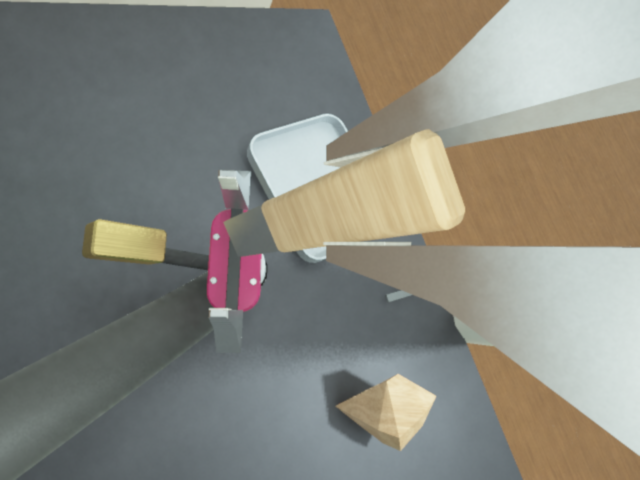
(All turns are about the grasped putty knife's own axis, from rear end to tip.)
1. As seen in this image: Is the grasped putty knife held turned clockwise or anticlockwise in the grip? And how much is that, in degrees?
22 deg anticlockwise

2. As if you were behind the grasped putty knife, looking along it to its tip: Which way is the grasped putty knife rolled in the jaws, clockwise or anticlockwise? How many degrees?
22 deg anticlockwise

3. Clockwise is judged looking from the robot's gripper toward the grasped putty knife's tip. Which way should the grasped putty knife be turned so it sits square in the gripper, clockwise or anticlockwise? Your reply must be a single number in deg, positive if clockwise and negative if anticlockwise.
22

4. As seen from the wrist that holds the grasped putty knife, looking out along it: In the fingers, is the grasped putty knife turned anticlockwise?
Yes
